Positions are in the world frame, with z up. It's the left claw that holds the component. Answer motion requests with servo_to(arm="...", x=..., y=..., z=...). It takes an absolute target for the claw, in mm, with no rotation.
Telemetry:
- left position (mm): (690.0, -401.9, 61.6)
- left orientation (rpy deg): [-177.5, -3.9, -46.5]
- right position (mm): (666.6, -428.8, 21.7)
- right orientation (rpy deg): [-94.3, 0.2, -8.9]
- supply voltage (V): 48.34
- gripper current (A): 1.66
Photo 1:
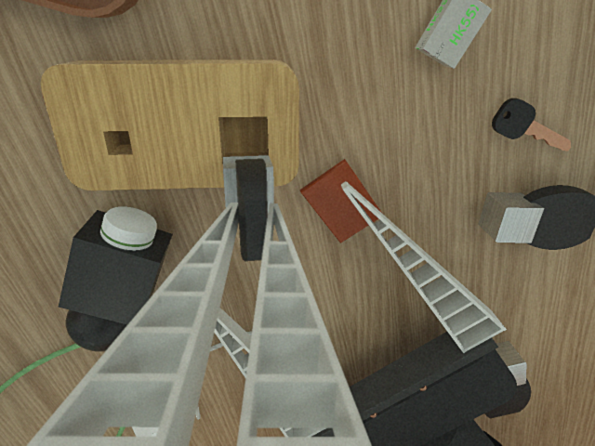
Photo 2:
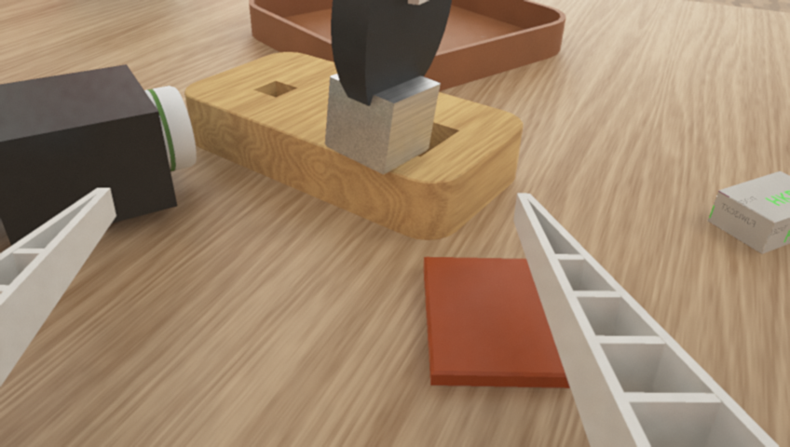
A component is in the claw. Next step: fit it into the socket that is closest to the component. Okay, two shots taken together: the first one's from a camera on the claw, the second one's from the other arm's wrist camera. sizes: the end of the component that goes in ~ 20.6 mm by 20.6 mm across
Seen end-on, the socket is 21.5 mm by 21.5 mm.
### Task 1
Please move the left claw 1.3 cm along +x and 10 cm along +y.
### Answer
servo_to(arm="left", x=703.0, y=-301.9, z=61.6)
